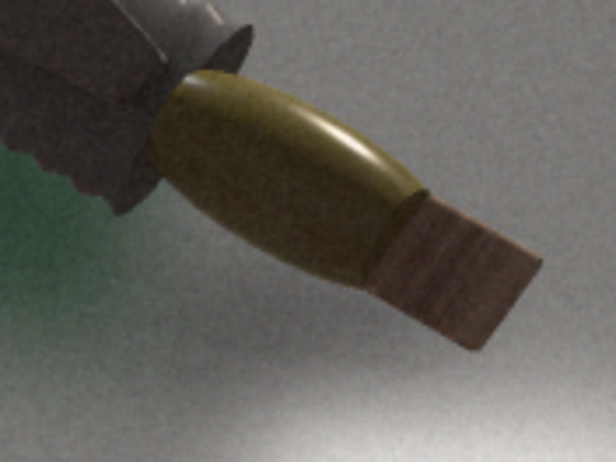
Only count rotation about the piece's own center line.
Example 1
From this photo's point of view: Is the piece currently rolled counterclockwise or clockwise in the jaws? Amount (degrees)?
Clockwise, 5°
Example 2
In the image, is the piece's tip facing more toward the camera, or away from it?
Toward
